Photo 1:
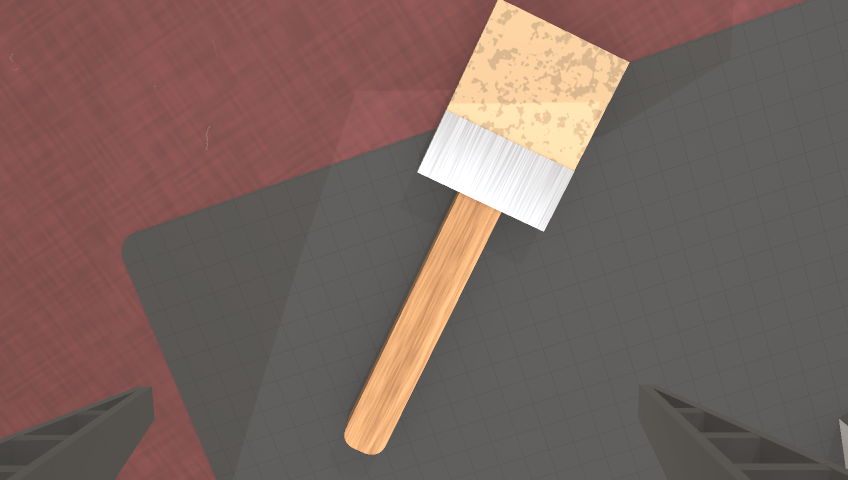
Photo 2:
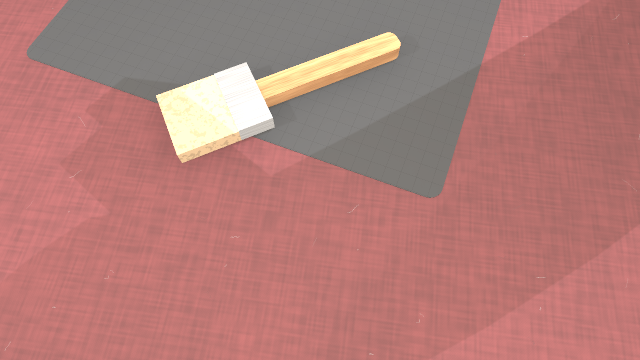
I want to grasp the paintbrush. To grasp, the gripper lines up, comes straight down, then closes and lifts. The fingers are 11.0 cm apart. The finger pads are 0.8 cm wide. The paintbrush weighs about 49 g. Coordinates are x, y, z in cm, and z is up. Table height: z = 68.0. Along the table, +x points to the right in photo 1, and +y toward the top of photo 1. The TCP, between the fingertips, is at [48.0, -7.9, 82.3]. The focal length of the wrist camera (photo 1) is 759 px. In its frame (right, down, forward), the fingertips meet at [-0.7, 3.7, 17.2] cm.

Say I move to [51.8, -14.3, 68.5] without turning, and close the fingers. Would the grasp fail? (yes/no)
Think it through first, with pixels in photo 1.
Open fingertips: [372, 414] and [634, 413]
Their height above the table: 0.5 cm
Way in: a finger hits the paintbrush at [370, 412].
Answer: yes
